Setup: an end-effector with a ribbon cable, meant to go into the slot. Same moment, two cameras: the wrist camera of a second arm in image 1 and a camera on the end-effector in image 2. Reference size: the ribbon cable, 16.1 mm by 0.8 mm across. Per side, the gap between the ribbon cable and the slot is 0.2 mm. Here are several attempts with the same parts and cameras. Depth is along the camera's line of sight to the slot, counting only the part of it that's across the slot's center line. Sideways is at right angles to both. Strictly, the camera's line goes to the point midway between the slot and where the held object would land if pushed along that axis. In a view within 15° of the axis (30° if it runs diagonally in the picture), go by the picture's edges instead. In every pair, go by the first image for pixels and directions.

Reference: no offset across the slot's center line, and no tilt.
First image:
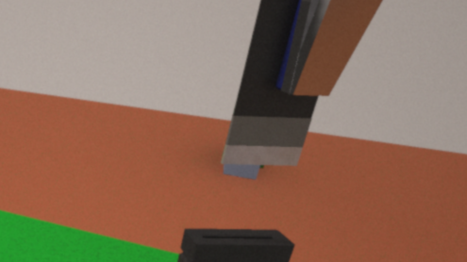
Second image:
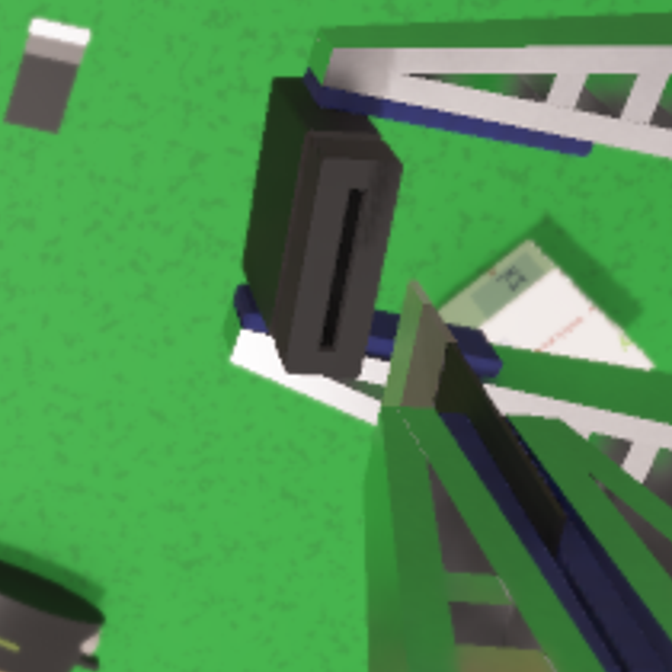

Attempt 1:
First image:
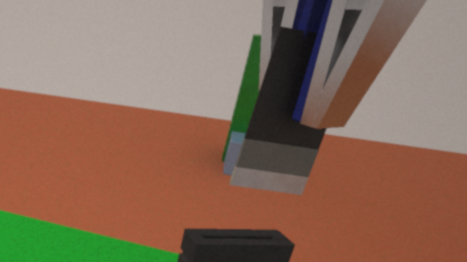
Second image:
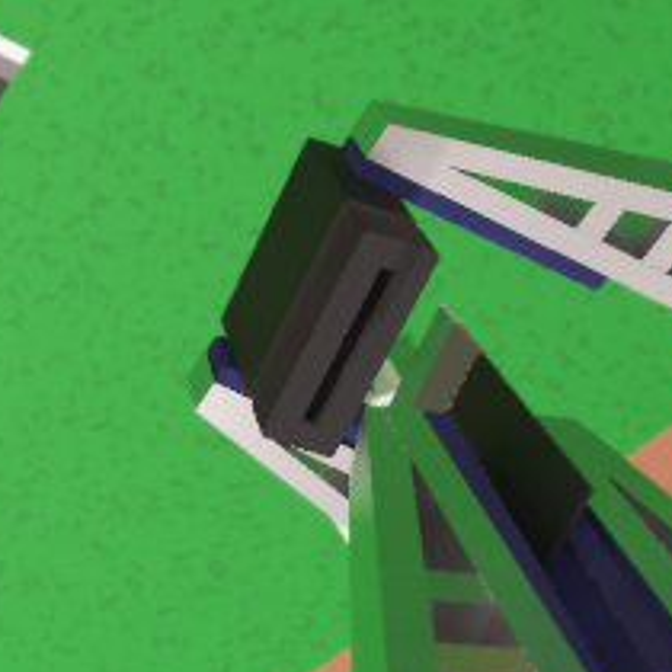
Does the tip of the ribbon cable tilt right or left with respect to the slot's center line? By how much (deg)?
3° left

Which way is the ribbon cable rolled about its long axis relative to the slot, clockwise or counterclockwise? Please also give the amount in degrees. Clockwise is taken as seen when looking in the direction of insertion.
2° clockwise

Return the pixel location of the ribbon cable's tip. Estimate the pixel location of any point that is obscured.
[265, 189]
